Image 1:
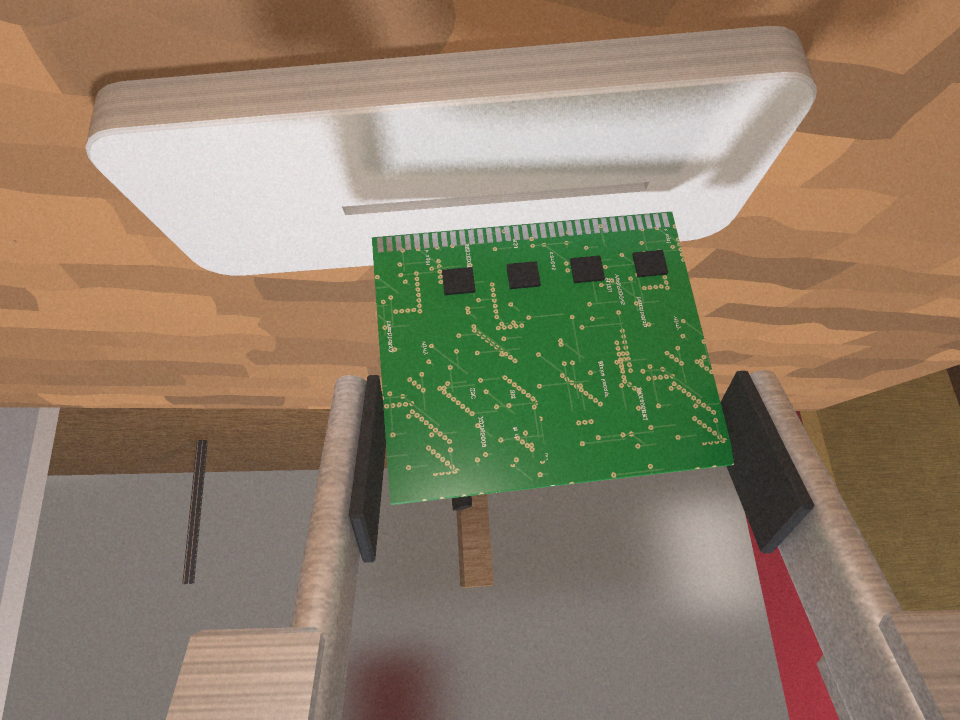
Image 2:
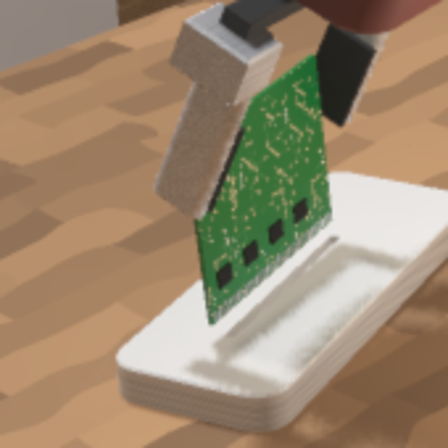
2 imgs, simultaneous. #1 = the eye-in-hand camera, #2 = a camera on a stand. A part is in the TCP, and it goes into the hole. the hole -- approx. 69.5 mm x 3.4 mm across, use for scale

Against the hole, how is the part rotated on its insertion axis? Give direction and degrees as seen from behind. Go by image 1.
Clockwise 4°
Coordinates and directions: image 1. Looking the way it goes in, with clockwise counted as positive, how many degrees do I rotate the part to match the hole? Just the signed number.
-4
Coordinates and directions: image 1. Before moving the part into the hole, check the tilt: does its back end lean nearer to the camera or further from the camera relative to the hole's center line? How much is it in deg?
2 deg further
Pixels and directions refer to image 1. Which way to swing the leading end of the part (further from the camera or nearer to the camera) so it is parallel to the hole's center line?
Further
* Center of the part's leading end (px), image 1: [524, 225]
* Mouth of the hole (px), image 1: [494, 198]
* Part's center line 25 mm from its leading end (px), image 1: [540, 329]
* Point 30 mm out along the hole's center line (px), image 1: [505, 319]
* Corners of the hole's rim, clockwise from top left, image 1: [341, 206], [649, 181], [645, 191], [345, 215]
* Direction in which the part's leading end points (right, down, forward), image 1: [-0.12, -0.95, 0.29]
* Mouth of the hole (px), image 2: [284, 284]
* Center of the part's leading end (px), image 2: [273, 271]
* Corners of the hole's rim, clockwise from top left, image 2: [223, 335], [331, 235], [340, 237], [233, 337]
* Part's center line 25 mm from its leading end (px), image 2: [264, 198]
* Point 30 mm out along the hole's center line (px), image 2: [279, 196]
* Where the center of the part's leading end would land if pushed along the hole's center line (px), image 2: [274, 292]
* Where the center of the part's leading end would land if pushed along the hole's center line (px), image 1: [520, 197]
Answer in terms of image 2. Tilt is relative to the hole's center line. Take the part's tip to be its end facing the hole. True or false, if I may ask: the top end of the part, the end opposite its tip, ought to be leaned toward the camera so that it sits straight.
False
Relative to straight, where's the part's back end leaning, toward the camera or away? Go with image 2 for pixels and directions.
It's leaning toward the camera.
